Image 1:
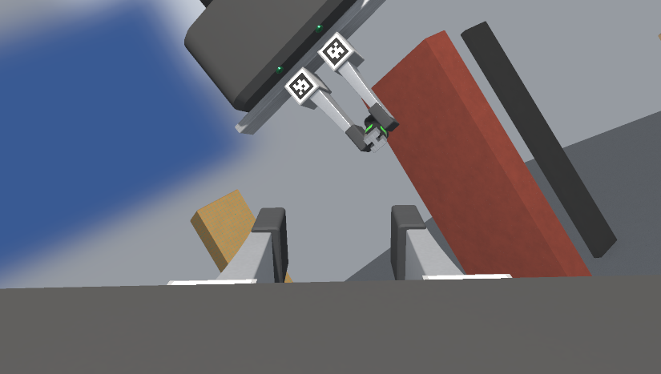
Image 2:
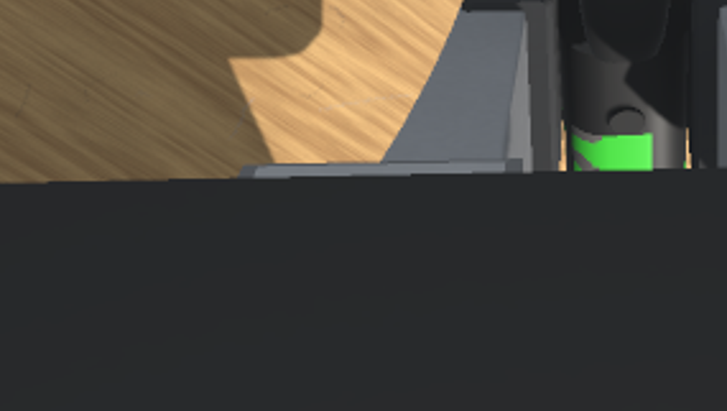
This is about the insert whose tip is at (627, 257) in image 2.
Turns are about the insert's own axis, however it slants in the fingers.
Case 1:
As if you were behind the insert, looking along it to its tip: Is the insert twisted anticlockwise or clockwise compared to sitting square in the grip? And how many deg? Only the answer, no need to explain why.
2° anticlockwise
